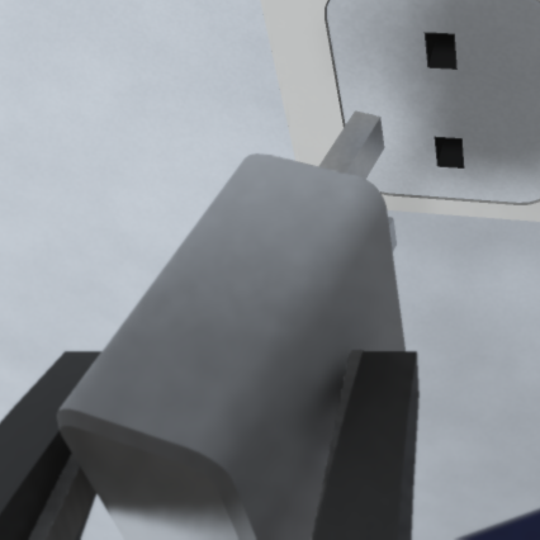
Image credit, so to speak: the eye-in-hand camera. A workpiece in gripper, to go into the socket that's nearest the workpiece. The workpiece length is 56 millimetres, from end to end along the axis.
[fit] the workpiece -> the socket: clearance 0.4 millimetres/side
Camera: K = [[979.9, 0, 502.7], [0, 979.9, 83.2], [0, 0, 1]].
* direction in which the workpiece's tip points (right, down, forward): [0.32, -0.63, 0.71]

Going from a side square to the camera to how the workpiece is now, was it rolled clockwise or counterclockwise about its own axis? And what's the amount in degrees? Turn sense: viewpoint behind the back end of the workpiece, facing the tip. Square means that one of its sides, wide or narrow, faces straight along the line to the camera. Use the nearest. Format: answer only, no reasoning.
counterclockwise, 25°
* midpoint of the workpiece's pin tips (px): (378, 179)
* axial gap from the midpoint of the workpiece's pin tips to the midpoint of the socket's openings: 18 mm
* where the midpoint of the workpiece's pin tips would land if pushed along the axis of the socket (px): (402, 103)

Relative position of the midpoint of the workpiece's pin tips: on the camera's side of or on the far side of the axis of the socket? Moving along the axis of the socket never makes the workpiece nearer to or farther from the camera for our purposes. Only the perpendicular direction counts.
far side

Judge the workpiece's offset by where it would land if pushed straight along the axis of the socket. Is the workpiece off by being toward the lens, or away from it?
Away from the lens, 2 mm.
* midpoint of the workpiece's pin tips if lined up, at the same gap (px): (424, 180)

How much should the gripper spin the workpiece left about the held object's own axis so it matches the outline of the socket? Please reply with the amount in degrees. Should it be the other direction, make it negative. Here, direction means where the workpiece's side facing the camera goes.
1
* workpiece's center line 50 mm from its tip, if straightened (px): (279, 489)

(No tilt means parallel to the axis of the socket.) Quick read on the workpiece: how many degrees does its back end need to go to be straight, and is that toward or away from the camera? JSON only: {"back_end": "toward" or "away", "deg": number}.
{"back_end": "toward", "deg": 5}

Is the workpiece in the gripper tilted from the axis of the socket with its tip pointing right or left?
right

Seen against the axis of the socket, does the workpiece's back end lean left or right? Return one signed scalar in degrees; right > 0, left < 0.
-10

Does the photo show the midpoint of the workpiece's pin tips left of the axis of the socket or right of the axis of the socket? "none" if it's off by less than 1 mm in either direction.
left

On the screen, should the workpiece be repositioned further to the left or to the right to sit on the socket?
It should be repositioned further to the right.
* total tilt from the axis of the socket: 11°
